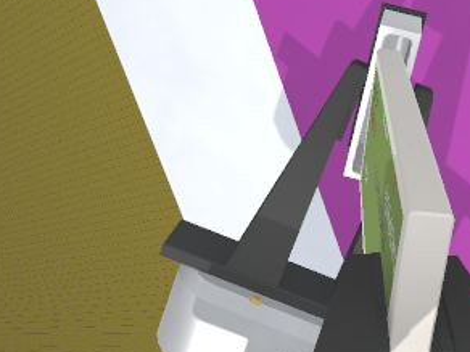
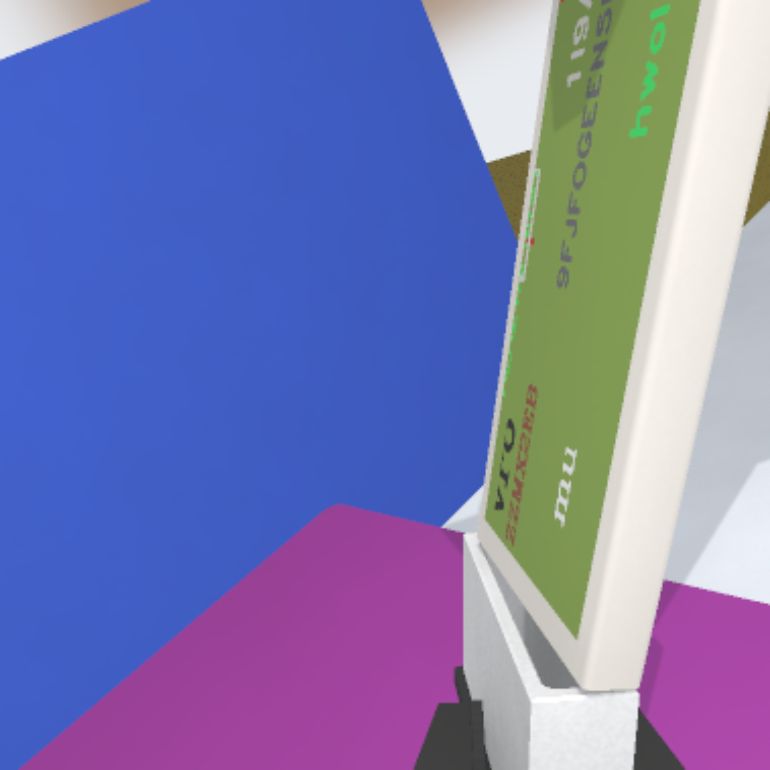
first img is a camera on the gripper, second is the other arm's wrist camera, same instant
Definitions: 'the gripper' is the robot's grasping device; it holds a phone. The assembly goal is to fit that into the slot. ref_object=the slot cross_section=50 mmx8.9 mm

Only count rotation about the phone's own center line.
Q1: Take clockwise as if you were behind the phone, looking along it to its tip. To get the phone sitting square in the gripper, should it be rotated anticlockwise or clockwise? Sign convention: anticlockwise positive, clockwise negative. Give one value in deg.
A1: +5
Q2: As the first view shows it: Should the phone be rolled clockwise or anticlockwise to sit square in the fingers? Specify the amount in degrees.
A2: Anticlockwise, 5°
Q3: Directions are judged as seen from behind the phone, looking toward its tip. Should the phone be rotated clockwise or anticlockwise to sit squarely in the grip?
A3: Anticlockwise
